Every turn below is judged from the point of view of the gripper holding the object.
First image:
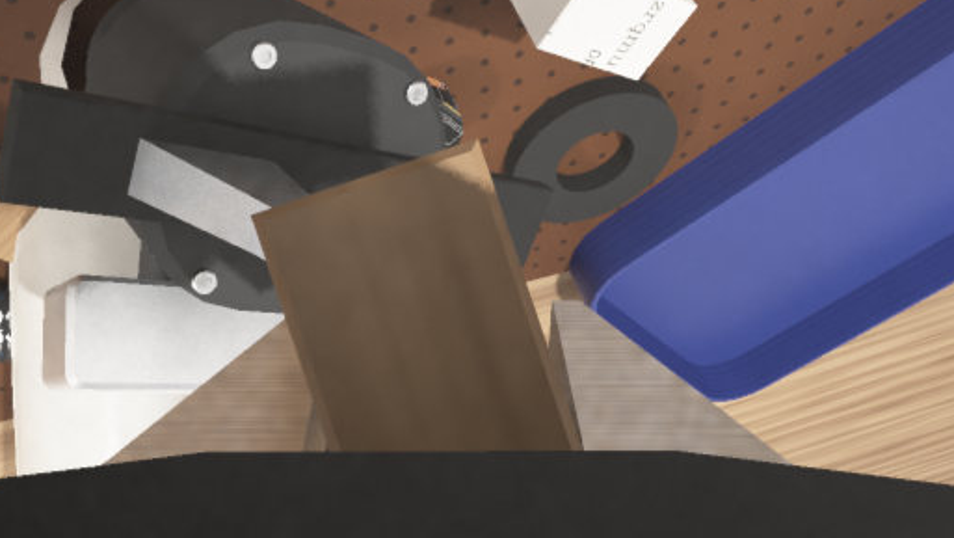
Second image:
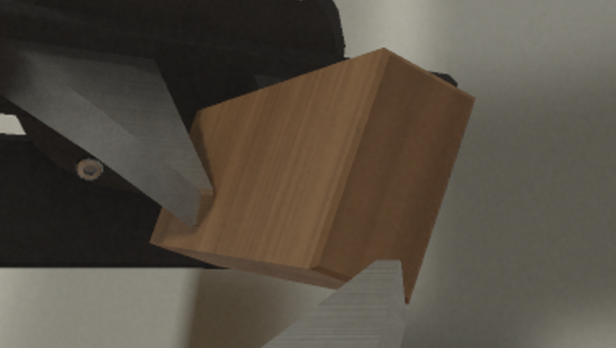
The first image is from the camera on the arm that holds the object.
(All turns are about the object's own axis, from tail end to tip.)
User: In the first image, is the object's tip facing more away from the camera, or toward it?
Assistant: Away
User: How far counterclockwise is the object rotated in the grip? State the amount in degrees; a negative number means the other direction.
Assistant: 18
